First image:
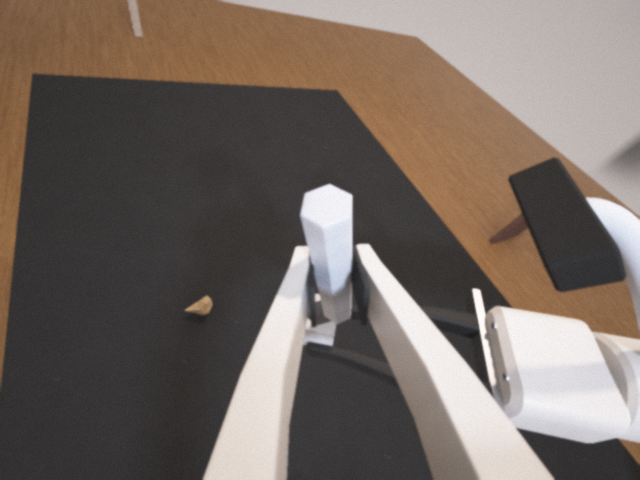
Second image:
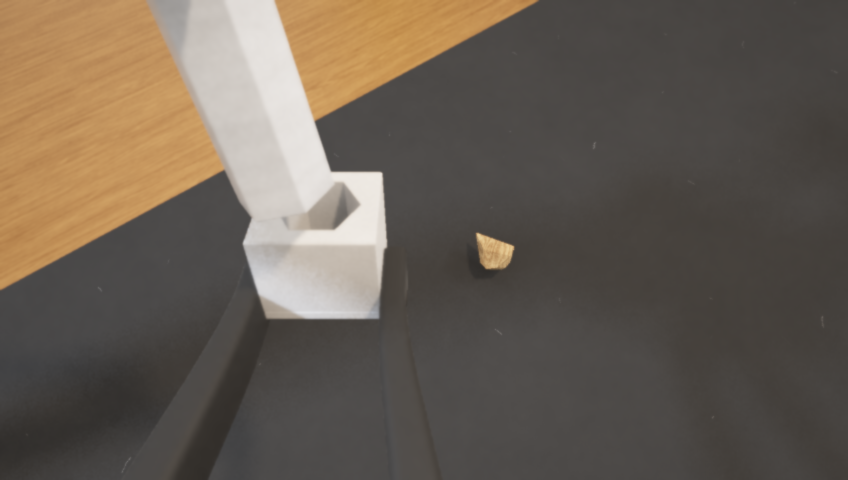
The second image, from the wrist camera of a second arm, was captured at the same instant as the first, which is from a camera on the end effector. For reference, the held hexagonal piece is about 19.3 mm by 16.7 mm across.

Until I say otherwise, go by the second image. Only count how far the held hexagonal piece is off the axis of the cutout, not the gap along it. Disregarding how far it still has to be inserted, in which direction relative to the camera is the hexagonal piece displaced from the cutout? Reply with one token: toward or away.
toward

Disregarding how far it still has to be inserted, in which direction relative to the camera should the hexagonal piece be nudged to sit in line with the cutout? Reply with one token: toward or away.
away

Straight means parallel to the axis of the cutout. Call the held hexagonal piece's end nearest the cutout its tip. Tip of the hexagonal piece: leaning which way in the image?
Right

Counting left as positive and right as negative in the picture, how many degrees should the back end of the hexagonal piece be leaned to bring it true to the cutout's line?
-8°

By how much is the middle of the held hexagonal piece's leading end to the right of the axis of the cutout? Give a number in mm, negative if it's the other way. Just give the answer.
-5.7

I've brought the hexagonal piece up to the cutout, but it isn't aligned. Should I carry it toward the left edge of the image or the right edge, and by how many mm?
The right edge, 5.7 mm

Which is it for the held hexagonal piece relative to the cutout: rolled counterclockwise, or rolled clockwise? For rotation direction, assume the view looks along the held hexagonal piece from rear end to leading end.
Counterclockwise

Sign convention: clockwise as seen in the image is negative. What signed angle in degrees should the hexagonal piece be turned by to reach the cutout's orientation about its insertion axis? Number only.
-4

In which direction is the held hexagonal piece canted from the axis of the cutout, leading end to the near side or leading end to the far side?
Near side

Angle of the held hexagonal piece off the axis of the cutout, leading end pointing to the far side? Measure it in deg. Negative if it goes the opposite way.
-8
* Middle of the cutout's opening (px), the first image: (319,312)
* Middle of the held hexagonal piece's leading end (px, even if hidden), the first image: (338,309)
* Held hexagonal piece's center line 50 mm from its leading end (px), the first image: (334,275)
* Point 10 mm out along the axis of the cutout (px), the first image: (320,305)
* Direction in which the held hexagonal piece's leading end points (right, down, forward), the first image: [0.09, 0.55, 0.83]
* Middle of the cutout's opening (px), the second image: (317,204)
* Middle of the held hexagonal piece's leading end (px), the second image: (287,194)
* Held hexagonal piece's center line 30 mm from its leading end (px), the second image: (227,43)
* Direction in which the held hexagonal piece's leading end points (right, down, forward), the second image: [0.18, 0.78, 0.60]
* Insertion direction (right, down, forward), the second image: [0.00, 0.73, 0.69]
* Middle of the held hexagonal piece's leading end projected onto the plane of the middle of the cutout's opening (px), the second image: (297,241)
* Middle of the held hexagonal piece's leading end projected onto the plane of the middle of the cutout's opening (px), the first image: (336,319)

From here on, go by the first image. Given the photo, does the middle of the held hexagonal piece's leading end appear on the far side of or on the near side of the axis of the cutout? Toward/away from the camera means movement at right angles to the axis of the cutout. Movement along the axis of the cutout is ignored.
Near side
